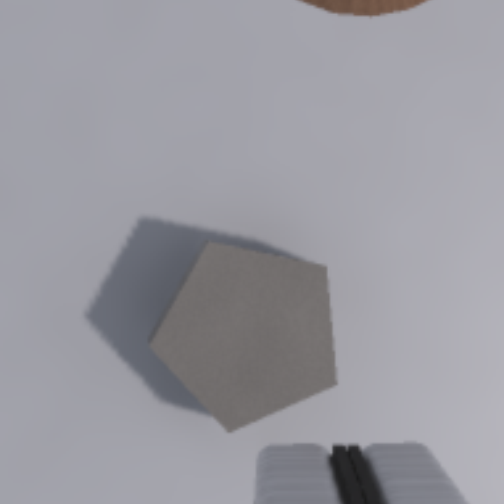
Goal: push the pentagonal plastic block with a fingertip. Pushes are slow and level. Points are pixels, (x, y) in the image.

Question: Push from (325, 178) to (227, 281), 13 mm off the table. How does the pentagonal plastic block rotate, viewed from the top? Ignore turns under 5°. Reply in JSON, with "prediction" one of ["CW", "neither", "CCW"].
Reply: {"prediction": "CCW"}
